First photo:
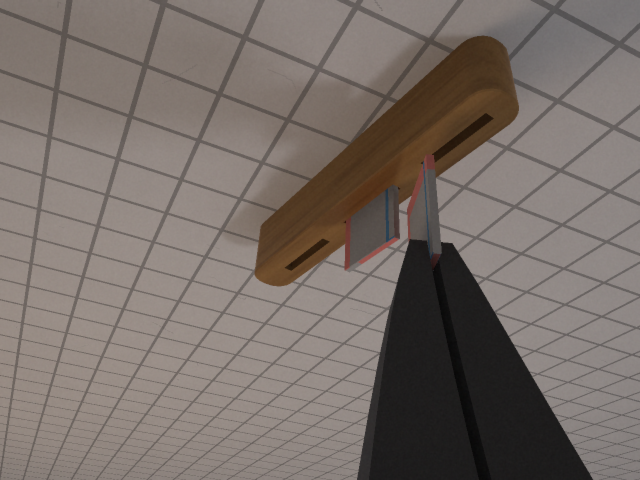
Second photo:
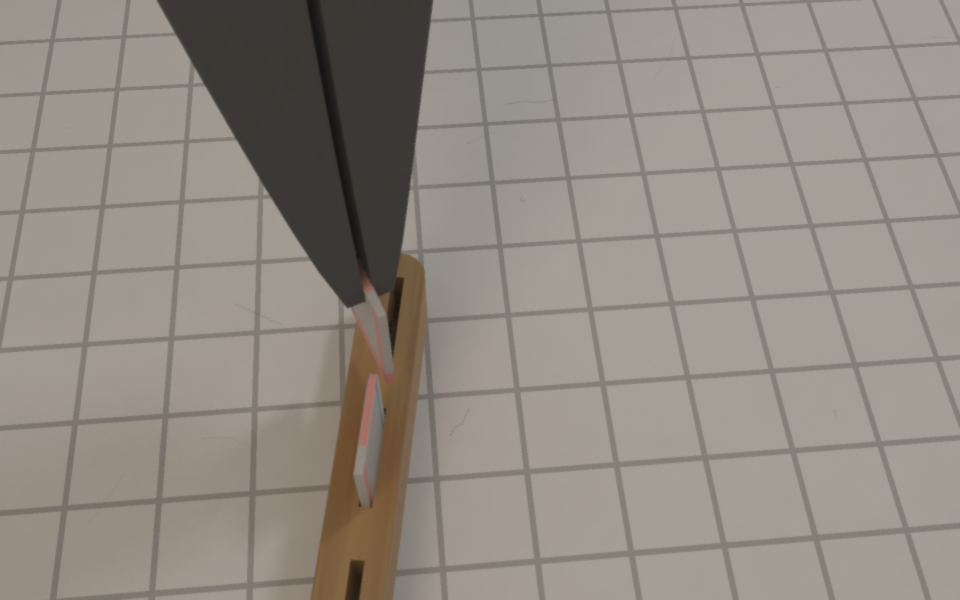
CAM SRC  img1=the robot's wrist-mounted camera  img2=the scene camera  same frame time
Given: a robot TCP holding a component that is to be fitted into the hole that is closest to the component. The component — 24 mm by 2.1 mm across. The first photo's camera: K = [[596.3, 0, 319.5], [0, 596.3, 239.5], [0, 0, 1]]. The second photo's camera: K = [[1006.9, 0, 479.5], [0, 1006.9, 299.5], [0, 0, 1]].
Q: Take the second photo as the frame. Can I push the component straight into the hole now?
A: No. Turn the component 30 degrees clockwise, as seen from its back end. Move the component 6 mm right and 11 mm farther from the camera. Then slide it straight in.

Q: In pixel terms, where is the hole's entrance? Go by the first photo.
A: (455, 141)

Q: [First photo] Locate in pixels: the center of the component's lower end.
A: (419, 183)

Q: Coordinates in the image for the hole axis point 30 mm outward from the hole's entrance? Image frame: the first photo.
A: (465, 228)

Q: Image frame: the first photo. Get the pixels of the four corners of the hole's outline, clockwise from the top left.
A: (420, 163), (485, 112), (494, 118), (428, 167)

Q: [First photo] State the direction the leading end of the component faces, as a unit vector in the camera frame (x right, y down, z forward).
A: [0.05, -0.82, 0.57]

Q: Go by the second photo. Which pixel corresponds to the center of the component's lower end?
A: (371, 343)

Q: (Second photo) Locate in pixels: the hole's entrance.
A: (392, 318)

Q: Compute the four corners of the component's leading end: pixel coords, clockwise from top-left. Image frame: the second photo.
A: (349, 305), (357, 302), (395, 382), (387, 385)

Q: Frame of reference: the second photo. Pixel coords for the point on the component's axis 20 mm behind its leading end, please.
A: (364, 300)

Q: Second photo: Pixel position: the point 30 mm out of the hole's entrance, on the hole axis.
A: (384, 253)

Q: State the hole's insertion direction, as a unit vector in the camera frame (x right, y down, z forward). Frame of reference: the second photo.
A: [-0.02, 0.51, 0.86]

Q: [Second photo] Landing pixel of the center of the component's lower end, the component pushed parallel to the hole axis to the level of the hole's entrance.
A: (374, 359)

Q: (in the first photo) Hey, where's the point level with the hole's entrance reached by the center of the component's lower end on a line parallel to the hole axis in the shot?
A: (418, 160)

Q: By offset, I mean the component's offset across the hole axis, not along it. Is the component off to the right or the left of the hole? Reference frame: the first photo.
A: It's off to the left.
